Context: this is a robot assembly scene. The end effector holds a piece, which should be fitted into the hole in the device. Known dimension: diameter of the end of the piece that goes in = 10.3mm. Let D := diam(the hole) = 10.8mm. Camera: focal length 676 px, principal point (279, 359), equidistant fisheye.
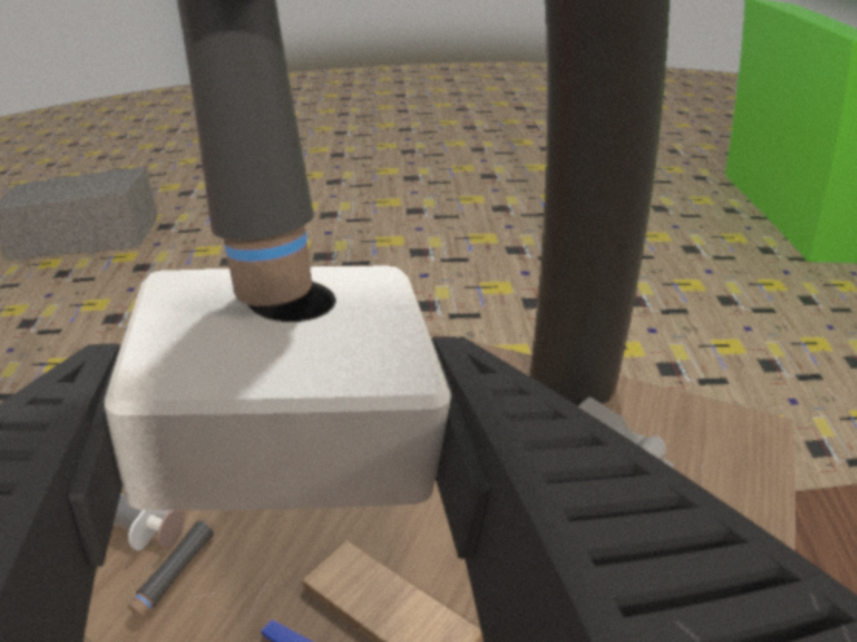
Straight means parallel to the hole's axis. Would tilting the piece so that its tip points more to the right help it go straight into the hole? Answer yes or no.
no

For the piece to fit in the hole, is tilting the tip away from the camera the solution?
Yes

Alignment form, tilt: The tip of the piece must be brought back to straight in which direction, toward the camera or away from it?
The tip must be brought back 5° away from the camera.

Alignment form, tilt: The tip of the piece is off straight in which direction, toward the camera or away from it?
The tip is off straight by 5° toward the camera.

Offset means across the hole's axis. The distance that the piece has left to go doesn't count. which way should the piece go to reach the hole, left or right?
right

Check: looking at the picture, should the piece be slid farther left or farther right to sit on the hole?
Farther right
